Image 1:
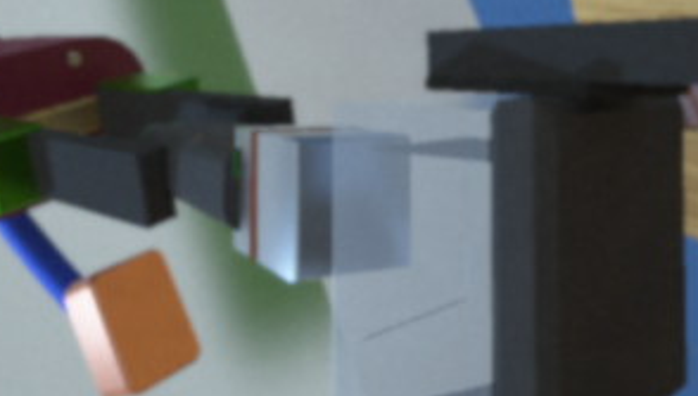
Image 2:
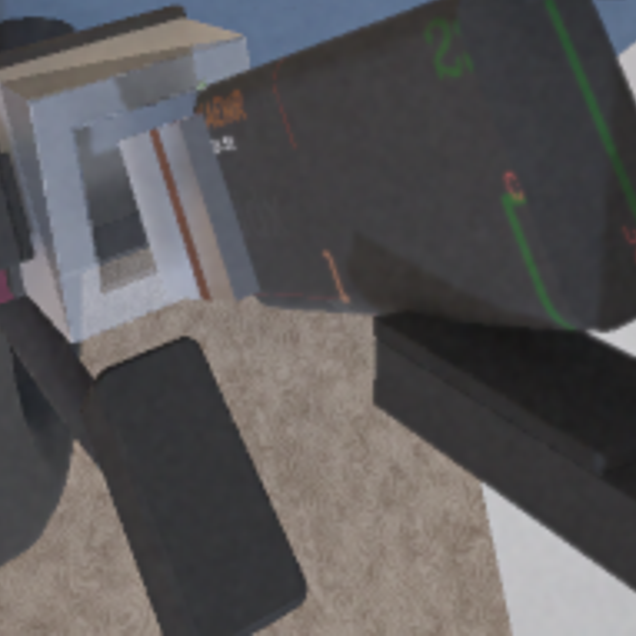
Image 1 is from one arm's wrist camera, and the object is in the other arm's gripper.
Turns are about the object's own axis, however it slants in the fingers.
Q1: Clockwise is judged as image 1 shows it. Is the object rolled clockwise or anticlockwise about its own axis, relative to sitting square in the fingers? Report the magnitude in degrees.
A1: 14 degrees clockwise

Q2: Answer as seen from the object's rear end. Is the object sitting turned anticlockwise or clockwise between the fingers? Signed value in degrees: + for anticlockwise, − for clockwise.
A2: 14

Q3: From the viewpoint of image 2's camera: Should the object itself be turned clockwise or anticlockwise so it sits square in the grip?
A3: clockwise

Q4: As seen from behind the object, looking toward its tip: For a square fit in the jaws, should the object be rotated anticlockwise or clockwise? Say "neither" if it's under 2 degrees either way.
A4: clockwise
